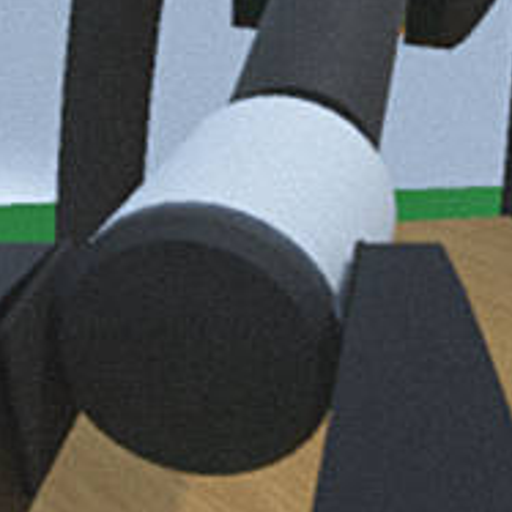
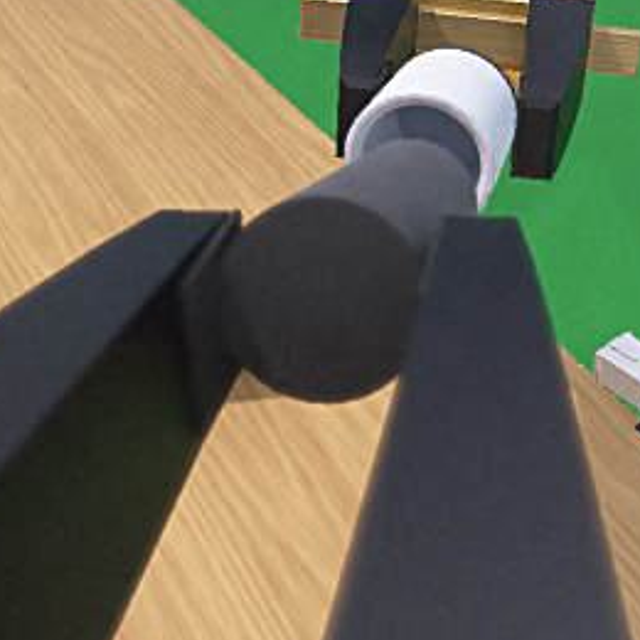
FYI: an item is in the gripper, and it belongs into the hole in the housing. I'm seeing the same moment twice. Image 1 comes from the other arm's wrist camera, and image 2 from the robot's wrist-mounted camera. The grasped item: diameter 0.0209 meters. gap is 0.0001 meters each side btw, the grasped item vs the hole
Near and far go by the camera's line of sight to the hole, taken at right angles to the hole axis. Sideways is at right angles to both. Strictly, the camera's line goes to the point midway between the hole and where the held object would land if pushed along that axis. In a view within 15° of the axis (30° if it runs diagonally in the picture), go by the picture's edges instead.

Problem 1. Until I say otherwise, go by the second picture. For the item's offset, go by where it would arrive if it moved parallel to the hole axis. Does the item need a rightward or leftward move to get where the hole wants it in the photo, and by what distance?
Leftward, 2.2 mm

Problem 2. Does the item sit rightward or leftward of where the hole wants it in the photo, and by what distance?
Rightward, 2.2 mm

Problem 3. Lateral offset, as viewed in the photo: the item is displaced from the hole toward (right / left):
Right

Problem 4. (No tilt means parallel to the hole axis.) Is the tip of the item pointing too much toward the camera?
No

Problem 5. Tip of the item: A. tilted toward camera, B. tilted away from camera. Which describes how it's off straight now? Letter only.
B
